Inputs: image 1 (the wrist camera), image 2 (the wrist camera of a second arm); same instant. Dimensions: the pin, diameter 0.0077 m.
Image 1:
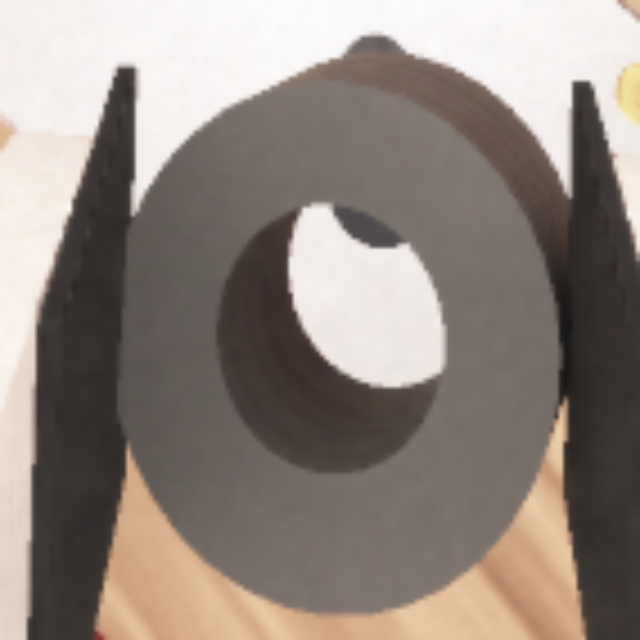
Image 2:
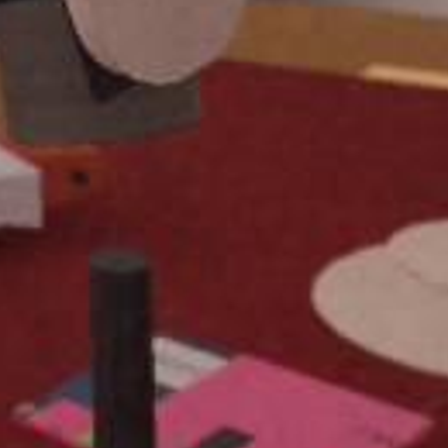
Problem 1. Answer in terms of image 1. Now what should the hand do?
Swing the grasped spacer's back end 11.1° right, pivoting on its leading end. Shift the grasped spacer 2 mm up in the image. Then push it straight on.
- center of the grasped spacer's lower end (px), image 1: (386, 270)
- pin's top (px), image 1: (383, 184)
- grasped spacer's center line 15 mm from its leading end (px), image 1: (334, 330)
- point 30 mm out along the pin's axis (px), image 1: (390, 282)
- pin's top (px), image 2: (119, 259)
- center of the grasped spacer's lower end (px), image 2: (103, 128)
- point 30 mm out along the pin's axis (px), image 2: (113, 24)
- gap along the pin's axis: 17 mm
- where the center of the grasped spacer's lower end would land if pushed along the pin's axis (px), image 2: (107, 262)
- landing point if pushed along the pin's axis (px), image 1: (382, 215)
